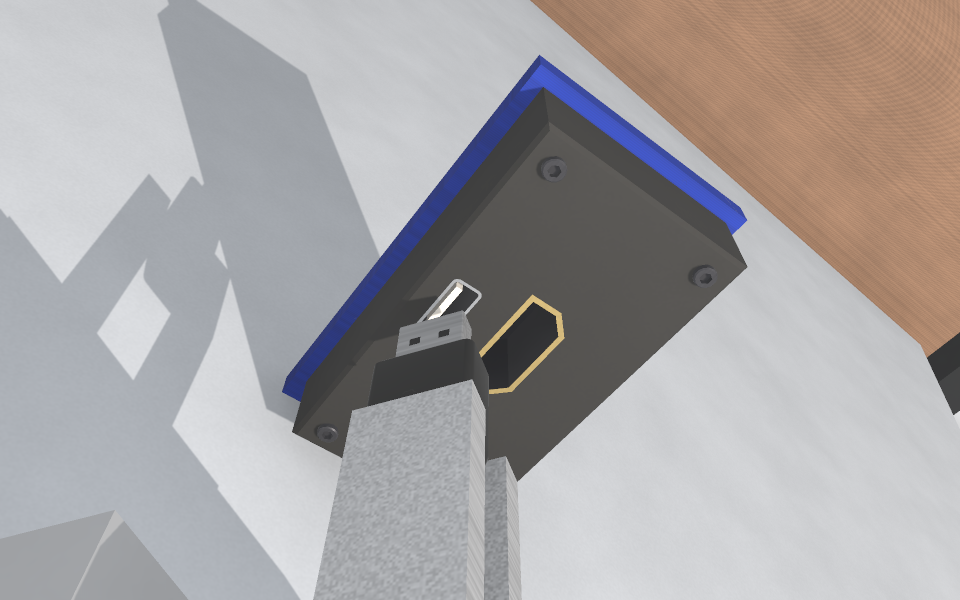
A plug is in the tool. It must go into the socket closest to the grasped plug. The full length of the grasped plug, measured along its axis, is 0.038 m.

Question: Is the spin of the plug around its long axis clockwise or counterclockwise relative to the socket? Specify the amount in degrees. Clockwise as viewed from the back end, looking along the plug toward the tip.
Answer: Clockwise, 35°
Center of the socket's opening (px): (448, 310)
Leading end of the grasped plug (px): (435, 328)
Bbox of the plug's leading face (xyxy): [399, 309, 472, 346]
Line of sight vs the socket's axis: 34°
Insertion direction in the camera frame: [0.01, -0.55, 0.84]
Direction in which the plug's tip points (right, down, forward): [0.01, -0.55, 0.84]
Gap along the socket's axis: 6.1 mm
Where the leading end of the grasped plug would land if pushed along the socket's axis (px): (437, 308)
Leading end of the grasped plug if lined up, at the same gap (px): (446, 330)
